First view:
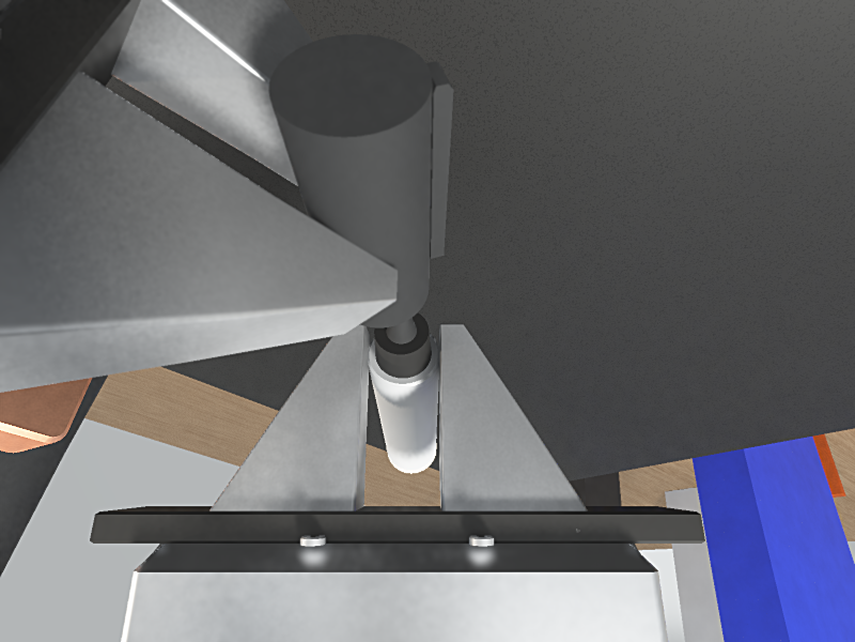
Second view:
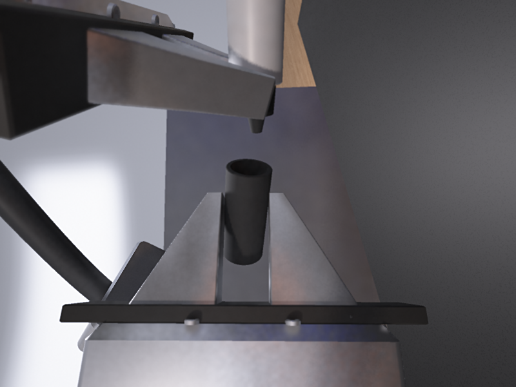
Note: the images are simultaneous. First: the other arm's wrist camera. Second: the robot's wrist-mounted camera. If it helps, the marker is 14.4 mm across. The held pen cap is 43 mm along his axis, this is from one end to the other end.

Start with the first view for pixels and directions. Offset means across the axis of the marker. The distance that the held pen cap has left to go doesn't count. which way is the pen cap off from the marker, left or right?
left
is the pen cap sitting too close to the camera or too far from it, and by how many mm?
too close to the camera, 2.5 mm
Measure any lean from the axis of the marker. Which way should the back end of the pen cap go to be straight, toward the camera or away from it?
Away from the camera, by 5°.
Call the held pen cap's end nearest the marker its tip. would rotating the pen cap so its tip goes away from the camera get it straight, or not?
no
